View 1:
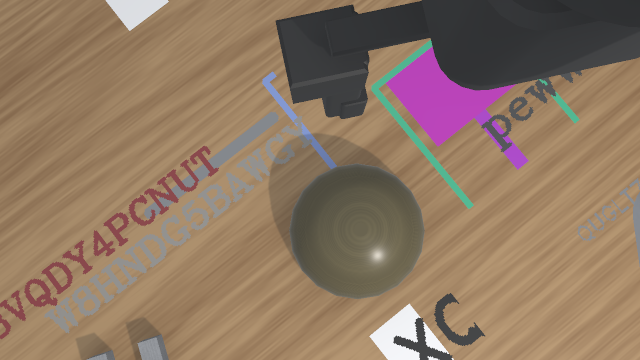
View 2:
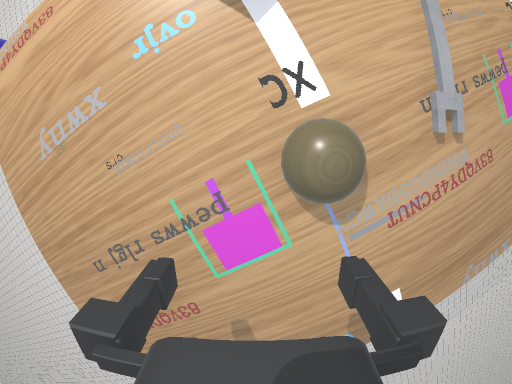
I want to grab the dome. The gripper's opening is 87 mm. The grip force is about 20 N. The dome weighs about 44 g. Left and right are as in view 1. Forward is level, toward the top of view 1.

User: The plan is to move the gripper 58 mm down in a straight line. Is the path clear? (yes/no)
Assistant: yes
